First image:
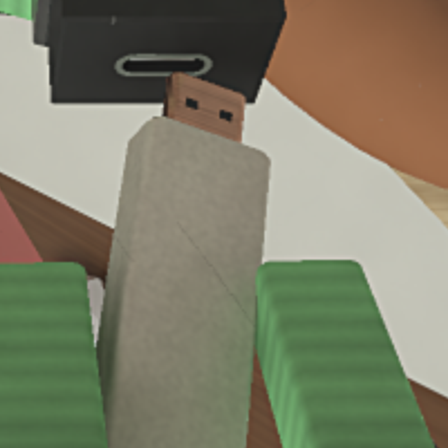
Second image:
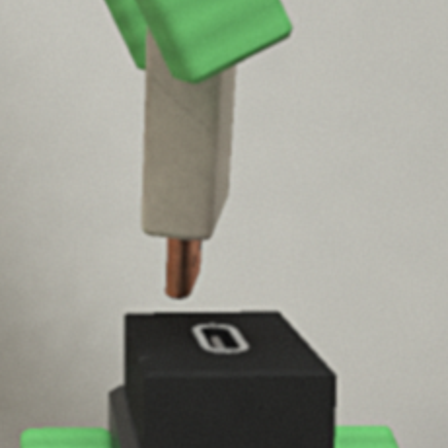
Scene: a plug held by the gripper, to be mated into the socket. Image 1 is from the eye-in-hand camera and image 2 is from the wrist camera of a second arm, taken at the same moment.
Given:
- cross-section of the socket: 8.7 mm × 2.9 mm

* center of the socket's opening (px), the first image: [163, 65]
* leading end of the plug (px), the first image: [206, 87]
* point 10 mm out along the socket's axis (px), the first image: [172, 149]
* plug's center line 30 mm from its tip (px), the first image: [171, 371]
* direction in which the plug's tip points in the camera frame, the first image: [0.21, -0.81, 0.54]
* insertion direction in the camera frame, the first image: [0.00, -0.83, 0.56]
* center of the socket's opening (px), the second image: [219, 338]
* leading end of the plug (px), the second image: [183, 283]
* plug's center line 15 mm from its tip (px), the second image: [189, 134]
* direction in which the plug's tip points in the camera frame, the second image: [0.02, 0.93, 0.37]
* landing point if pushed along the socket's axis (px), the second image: [182, 329]
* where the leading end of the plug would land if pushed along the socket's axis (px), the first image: [201, 48]
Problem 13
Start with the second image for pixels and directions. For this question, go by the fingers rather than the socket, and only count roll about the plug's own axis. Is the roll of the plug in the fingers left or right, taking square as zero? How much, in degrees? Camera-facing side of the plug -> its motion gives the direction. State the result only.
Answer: left, 18°
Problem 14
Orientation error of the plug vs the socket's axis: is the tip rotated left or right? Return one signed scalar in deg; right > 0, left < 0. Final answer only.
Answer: -2
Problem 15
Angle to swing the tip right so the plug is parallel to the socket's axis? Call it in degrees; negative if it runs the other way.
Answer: 2
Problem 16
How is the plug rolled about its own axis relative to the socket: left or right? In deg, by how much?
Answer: left, 17°
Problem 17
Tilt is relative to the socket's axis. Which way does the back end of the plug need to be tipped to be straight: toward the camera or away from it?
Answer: The back end needs to be tipped away from the camera.
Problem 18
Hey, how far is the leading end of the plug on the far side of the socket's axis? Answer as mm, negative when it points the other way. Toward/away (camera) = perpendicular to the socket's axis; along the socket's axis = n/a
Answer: 3.0
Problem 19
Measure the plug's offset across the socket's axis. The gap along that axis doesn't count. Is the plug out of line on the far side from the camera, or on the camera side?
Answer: On the far side from the camera, 3.0 mm.
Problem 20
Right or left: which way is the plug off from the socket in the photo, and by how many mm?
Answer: Left, 3.5 mm
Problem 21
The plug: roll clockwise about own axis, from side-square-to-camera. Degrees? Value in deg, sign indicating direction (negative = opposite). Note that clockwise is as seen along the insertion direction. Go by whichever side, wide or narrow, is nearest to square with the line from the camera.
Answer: 9
